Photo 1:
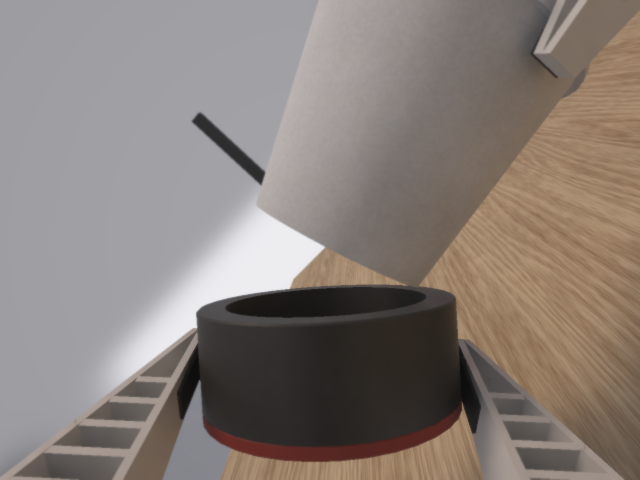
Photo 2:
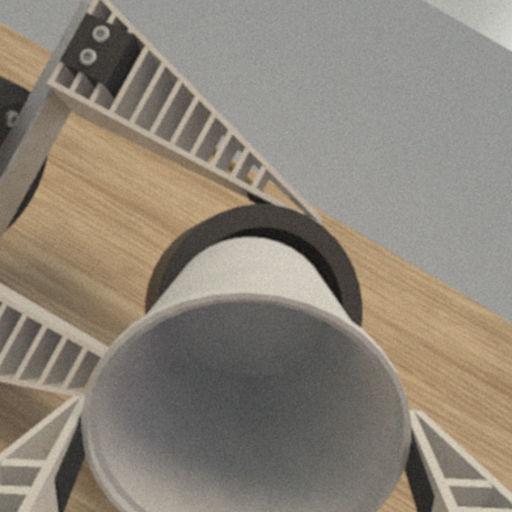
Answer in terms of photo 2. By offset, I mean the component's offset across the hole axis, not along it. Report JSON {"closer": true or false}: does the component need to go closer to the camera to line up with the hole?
{"closer": false}
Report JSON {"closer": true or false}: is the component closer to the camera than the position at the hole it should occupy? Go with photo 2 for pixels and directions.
{"closer": true}
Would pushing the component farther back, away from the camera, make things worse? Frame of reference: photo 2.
No
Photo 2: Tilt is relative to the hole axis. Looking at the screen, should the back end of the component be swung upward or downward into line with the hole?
upward
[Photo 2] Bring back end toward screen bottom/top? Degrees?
Toward screen top, 26.3°
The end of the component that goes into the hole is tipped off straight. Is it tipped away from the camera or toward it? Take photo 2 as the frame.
away
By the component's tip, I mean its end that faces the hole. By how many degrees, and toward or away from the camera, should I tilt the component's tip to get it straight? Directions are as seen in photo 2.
16.0 degrees, toward the camera.
